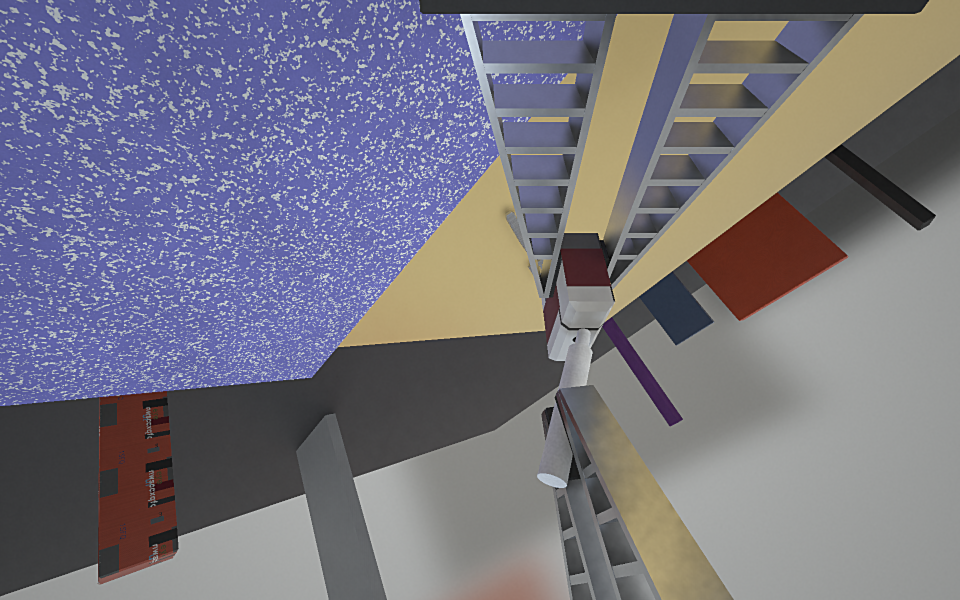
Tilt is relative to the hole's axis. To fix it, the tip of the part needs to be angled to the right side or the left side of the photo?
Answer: It needs to be angled to the left side.

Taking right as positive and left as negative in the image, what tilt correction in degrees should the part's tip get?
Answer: -17°

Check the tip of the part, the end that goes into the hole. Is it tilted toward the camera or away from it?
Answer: Away from it

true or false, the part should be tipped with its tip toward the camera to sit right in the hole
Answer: true

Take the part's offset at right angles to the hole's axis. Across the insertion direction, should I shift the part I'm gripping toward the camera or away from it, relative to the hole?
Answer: I should shift it away from the camera.

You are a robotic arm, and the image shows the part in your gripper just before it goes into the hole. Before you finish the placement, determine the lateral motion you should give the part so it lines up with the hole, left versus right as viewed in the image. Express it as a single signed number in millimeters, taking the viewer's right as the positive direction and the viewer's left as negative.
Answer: -2 mm

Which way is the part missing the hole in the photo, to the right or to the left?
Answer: It's missing it to the right.

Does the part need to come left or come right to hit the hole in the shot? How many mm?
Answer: Left, 2 mm
